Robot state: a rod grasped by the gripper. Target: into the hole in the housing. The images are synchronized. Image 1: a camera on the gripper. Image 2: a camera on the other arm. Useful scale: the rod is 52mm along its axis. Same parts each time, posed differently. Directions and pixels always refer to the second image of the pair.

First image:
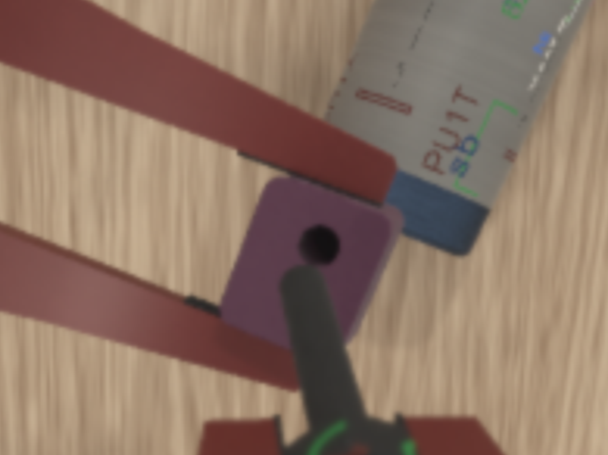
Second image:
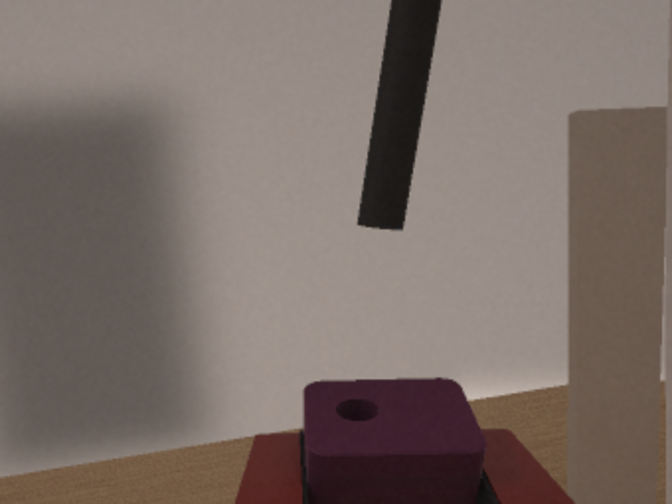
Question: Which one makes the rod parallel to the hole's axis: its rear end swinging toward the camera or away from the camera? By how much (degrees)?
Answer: toward, 21.1 deg
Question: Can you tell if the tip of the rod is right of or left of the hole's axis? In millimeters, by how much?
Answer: right, 1.8 mm
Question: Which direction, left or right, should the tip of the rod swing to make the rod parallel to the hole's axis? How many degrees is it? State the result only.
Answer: right, 6.2 deg
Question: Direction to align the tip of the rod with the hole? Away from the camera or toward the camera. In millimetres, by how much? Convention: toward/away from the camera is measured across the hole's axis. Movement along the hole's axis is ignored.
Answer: toward, 3.3 mm
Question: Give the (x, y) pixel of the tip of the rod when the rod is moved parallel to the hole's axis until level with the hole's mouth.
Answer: x=369, y=398

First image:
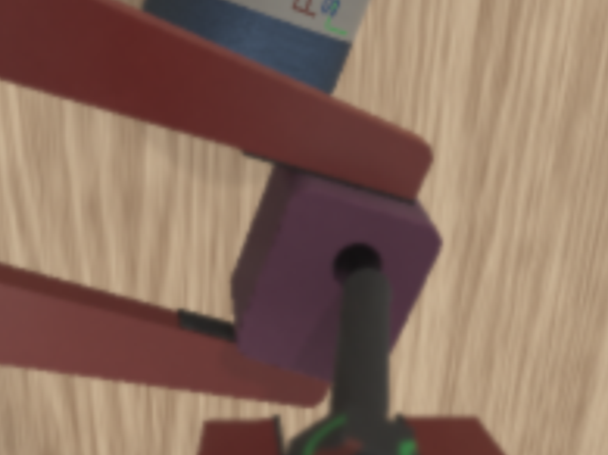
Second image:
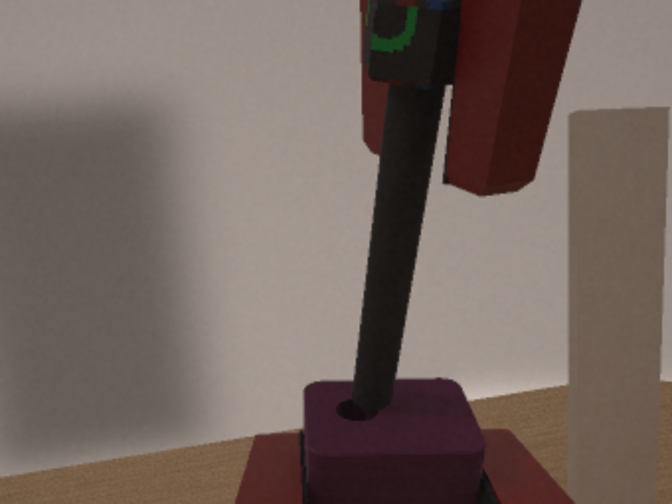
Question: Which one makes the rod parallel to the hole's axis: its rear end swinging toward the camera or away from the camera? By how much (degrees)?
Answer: away, 9.2 deg
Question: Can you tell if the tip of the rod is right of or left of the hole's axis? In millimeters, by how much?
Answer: right, 2.0 mm
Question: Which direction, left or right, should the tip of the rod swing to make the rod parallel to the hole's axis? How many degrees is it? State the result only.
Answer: right, 3.5 deg
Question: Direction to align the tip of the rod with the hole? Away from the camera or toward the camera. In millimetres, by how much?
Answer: toward, 2.5 mm
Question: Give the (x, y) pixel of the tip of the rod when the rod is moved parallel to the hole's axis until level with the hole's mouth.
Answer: x=371, y=401

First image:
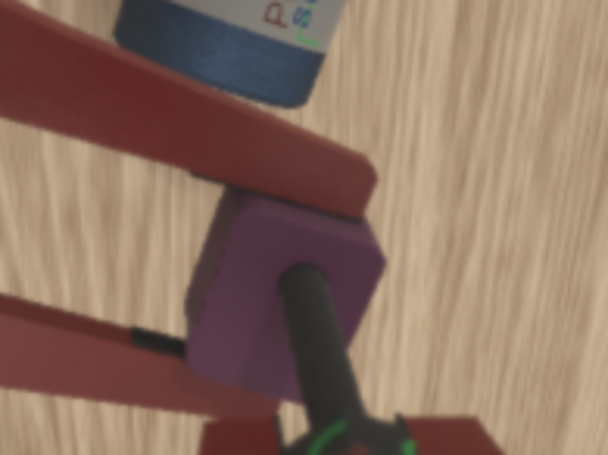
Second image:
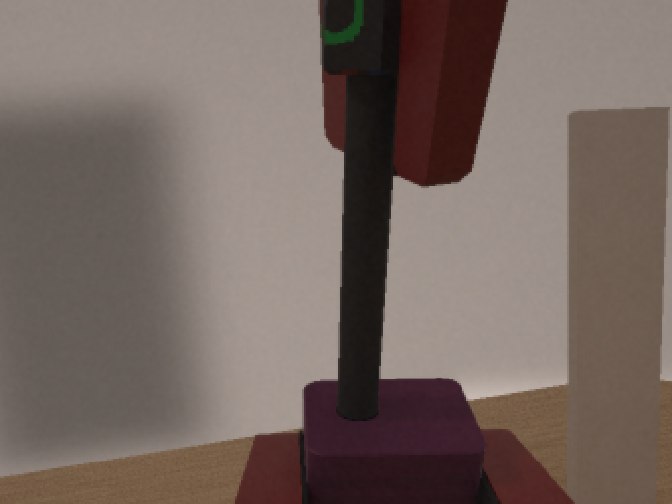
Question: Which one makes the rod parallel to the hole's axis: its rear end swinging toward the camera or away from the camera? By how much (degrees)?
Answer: 0.0 deg
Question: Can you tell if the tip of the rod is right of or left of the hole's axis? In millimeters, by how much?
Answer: 0.0 mm
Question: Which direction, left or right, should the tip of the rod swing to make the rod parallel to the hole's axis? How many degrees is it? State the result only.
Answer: 0.0 deg
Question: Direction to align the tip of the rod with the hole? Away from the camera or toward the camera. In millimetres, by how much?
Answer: 0.0 mm
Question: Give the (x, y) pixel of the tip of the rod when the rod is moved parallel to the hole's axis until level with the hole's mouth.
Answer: x=357, y=409
